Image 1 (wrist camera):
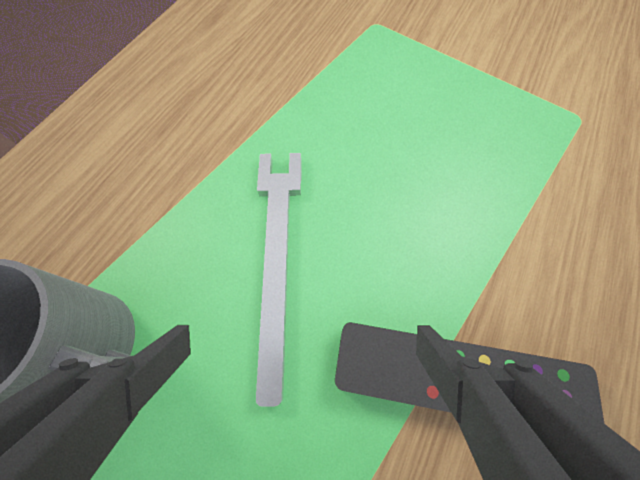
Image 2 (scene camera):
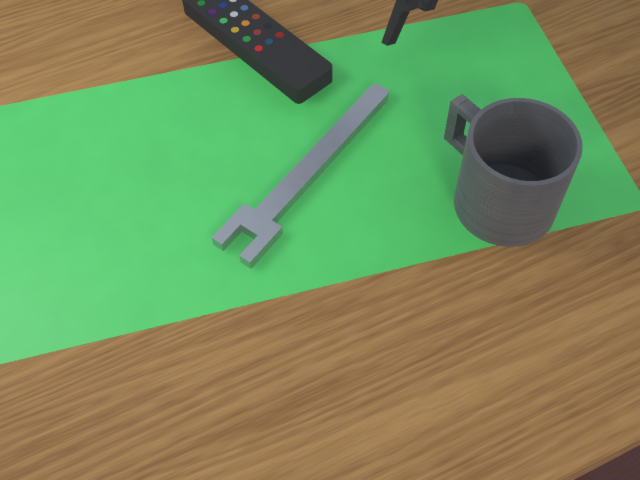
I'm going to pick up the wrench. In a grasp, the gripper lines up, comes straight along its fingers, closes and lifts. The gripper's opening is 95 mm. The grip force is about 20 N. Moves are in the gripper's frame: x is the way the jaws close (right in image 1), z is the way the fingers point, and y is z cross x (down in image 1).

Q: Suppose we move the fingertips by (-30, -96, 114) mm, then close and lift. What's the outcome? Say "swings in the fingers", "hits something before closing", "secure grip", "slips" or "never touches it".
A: never touches it

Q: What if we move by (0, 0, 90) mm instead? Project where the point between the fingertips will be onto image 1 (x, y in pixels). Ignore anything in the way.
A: (312, 283)

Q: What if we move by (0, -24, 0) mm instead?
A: (301, 283)

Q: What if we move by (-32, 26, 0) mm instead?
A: (229, 397)
